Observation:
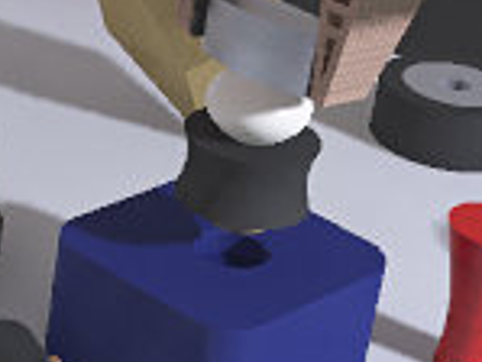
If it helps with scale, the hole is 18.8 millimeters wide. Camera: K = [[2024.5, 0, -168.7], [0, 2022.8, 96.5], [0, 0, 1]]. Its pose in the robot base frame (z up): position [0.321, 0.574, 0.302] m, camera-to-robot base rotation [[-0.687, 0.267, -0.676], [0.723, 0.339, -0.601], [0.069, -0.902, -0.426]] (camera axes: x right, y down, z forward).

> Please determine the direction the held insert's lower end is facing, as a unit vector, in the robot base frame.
[0.01, 0.00, -1.00]

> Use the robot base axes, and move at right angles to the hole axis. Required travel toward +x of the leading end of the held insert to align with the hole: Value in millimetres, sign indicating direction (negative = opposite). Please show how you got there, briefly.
Move to the right ≈ 0.0 mm, along [-0.48, 0.88, 0.00]
Move further from the camera ≈ 0.8 mm, along [-0.88, -0.48, 0.00]
x: 0.0 × -0.48 + 0.8 × -0.88 = -0.7 mm
Answer: -0.7

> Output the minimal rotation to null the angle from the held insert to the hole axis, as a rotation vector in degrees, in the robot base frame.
[0, 0, 0]

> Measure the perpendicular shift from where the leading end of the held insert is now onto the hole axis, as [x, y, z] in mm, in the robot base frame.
[-0.7, -0.3, 0.0]

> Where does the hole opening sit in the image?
x=232, y=249

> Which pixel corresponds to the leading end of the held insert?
x=237, y=219

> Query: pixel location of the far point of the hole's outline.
x=235, y=232

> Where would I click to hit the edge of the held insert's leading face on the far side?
x=239, y=205

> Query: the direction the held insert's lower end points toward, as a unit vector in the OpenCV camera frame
[-0.07, 0.90, 0.42]

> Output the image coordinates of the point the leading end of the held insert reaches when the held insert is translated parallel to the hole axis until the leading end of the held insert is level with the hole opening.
x=231, y=250

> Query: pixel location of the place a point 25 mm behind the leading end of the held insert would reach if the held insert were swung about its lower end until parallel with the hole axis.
x=252, y=132

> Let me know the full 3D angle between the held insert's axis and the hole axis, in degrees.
0
